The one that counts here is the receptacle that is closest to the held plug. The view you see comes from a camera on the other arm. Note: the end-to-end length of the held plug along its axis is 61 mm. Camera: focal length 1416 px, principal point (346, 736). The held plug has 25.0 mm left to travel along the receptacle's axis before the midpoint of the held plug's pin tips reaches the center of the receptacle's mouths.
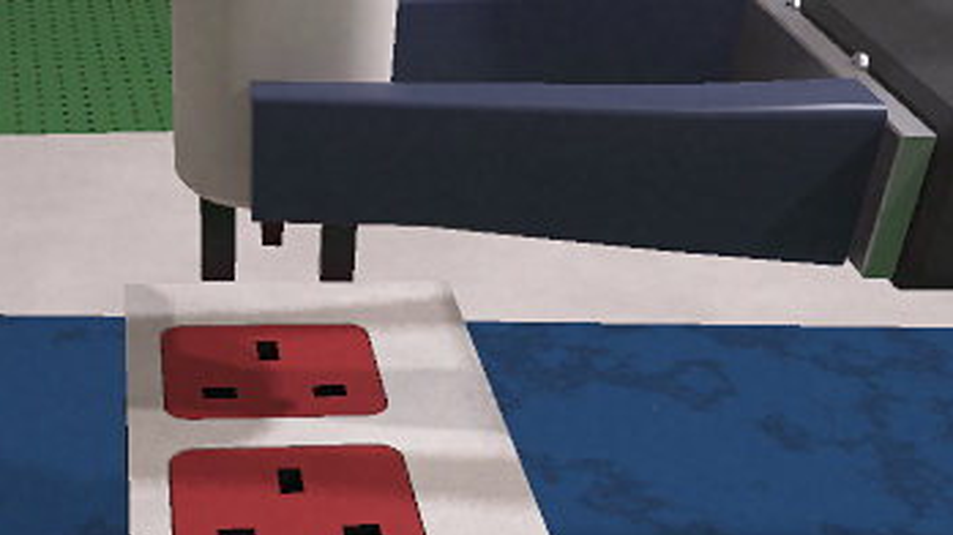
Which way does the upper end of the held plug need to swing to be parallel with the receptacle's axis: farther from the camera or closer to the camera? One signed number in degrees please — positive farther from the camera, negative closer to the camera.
1.0

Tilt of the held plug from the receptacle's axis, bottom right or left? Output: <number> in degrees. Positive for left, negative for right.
0.9

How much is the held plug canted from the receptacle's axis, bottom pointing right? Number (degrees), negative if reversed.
-0.9

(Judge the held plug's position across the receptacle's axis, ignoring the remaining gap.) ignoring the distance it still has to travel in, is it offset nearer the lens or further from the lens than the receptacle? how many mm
nearer the lens, 2.2 mm

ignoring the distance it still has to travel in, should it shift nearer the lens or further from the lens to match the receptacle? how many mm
further from the lens, 2.2 mm
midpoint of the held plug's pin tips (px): (273, 255)
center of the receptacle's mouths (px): (270, 368)
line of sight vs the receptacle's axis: 61.6°
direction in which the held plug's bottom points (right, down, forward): [-0.06, 0.72, 0.69]
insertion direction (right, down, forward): [-0.05, 0.73, 0.68]
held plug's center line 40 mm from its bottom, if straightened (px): (276, 32)
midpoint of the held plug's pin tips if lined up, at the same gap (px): (272, 250)
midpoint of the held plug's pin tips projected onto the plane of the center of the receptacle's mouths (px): (272, 373)
